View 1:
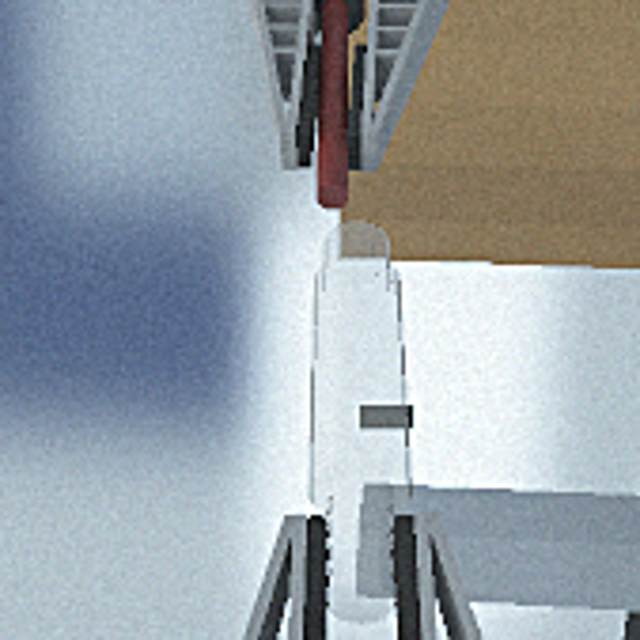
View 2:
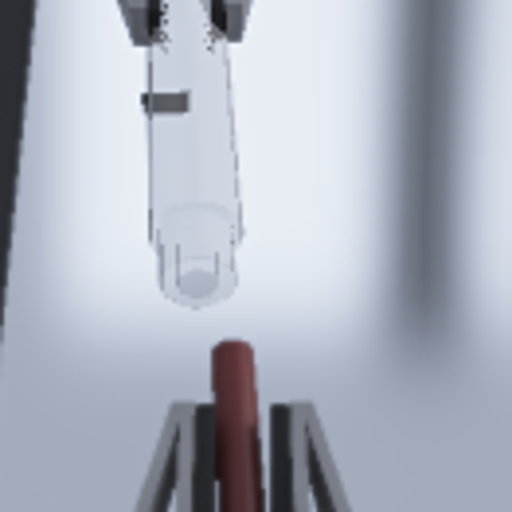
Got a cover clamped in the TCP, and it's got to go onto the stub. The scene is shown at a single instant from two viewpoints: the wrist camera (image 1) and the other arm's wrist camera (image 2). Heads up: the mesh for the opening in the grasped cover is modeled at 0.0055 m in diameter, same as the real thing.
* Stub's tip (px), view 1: (332, 197)
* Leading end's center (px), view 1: (356, 246)
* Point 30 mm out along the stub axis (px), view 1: (330, 333)
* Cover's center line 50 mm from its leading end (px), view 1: (360, 503)
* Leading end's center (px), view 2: (198, 284)
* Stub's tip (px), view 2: (232, 353)
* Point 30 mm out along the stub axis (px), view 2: (222, 191)
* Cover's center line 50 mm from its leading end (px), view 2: (187, 43)
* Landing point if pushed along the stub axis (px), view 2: (200, 353)
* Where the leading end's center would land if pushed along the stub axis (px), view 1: (356, 196)

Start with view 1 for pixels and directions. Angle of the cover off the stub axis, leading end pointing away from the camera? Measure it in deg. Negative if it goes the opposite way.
4

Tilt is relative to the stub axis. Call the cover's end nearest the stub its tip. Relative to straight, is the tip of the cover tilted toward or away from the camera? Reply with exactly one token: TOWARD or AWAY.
AWAY

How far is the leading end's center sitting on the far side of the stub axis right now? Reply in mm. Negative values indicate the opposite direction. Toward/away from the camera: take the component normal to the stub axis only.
-0.3

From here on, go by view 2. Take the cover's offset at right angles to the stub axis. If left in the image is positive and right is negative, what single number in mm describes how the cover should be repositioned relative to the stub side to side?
-3.8 mm

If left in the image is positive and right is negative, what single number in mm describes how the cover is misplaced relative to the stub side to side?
+3.8 mm
